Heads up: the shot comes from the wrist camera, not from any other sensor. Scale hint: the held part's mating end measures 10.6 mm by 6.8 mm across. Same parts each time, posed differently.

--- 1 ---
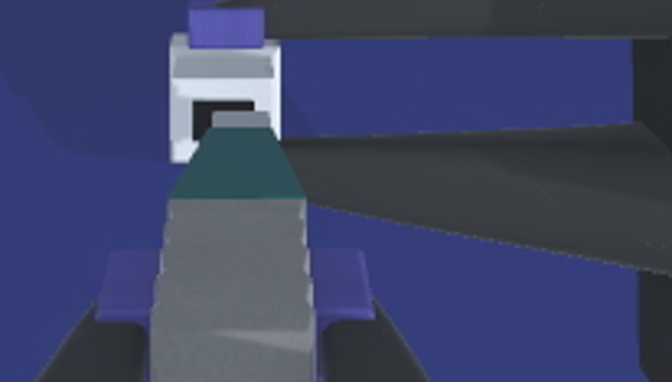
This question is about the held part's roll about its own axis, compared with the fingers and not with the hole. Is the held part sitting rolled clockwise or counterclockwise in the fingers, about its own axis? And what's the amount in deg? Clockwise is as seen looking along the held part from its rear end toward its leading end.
0°
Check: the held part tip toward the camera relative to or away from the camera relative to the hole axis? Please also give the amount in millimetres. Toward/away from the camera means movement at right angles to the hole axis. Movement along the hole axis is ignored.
0 mm
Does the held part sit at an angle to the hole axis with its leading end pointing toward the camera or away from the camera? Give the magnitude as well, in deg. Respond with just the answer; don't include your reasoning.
toward, 3°
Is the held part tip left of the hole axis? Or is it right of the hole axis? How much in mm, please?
right, 4 mm
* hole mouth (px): (222, 120)

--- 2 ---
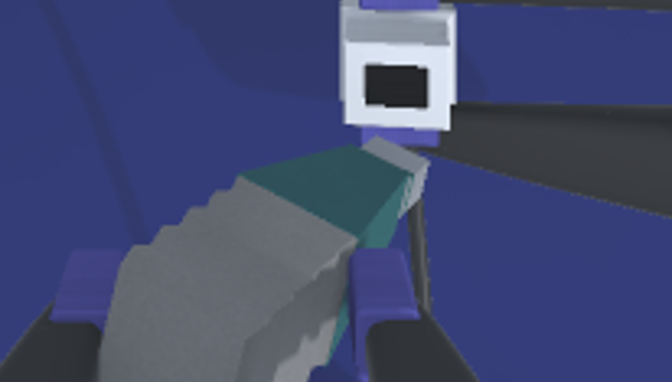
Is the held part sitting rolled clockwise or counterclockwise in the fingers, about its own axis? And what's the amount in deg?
clockwise, 16°
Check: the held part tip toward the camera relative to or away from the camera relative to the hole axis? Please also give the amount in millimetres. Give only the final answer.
away, 13 mm
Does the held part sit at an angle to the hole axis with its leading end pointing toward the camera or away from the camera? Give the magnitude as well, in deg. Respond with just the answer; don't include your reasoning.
away, 6°
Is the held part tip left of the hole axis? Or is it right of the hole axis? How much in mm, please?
right, 1 mm
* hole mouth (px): (396, 86)

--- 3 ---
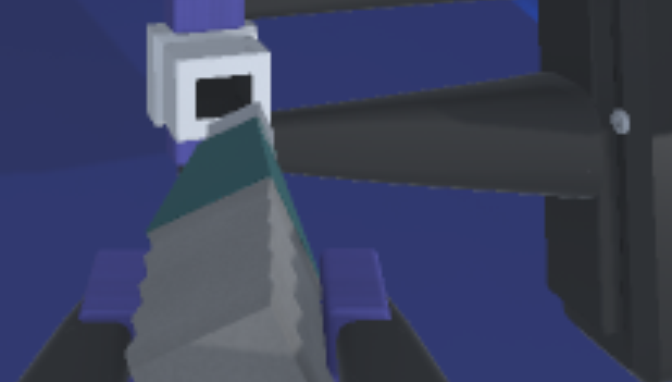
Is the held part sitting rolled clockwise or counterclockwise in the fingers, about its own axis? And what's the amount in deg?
counterclockwise, 25°
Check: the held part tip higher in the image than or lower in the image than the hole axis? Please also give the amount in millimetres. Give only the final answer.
lower, 2 mm
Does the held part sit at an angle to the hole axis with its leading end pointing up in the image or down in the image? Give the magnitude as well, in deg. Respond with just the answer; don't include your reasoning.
up, 4°
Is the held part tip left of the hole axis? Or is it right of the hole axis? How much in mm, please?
0 mm
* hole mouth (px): (224, 96)

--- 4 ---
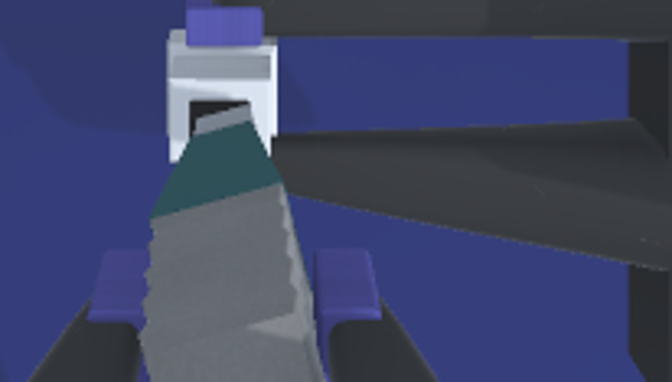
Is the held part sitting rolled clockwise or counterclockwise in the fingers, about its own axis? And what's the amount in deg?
counterclockwise, 14°
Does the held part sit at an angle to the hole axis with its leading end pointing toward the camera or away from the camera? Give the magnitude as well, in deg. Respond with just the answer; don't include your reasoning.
0°
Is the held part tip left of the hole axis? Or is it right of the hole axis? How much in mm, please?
right, 1 mm
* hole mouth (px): (219, 121)

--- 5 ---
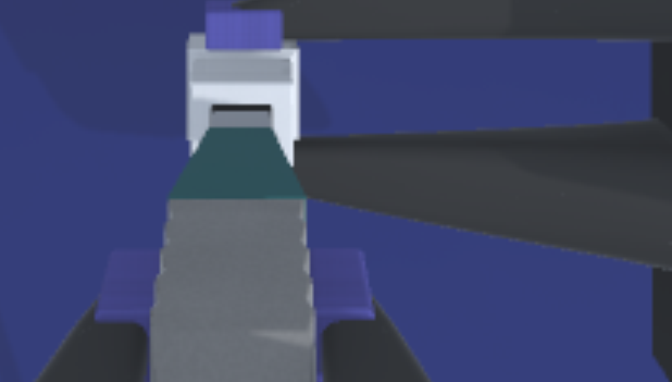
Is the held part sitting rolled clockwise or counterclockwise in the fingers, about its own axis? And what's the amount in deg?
0°
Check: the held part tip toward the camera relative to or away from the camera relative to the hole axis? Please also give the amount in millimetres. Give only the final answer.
0 mm
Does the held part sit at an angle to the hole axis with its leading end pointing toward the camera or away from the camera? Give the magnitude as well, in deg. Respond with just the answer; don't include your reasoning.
0°
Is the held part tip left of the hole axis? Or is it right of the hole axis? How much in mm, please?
0 mm
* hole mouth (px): (241, 125)

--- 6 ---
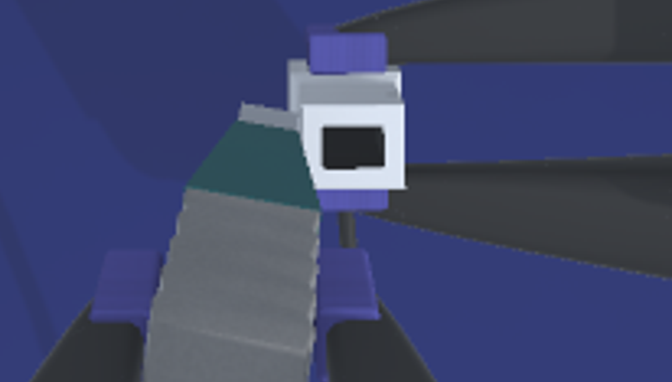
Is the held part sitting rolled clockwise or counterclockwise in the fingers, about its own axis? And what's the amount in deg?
clockwise, 8°
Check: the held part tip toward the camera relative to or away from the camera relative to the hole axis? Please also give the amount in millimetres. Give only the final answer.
toward, 7 mm
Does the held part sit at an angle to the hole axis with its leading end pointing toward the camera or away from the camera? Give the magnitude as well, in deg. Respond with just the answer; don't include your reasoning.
toward, 4°
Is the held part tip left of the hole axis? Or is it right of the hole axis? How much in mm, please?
left, 15 mm
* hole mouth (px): (352, 147)

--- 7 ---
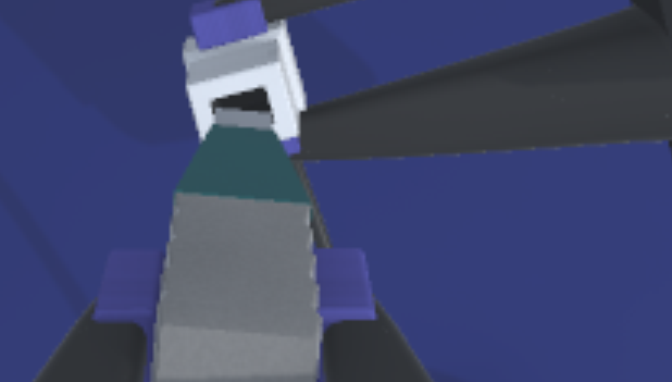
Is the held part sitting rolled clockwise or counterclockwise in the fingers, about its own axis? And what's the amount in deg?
clockwise, 5°
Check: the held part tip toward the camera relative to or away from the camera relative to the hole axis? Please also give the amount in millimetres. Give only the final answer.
toward, 3 mm
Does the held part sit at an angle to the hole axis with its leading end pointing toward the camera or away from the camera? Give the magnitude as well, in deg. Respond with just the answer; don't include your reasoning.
away, 1°
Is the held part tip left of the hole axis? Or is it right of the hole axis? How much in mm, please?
0 mm
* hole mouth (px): (242, 111)

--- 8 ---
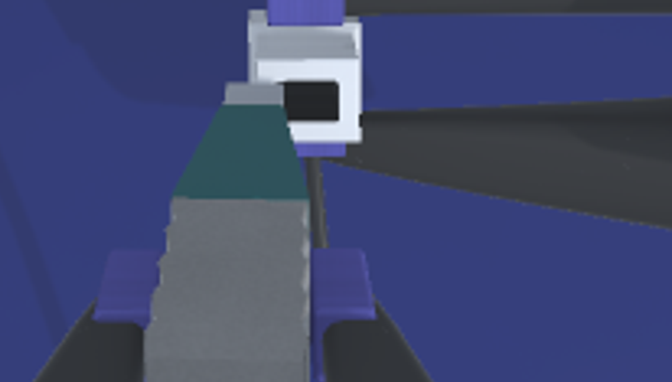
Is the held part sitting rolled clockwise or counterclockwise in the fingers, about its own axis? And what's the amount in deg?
0°
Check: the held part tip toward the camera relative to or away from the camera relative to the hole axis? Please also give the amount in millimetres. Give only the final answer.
toward, 1 mm
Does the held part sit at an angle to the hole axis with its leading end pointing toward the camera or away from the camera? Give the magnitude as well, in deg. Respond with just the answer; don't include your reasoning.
toward, 4°
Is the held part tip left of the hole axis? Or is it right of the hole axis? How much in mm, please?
left, 10 mm
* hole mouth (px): (307, 101)
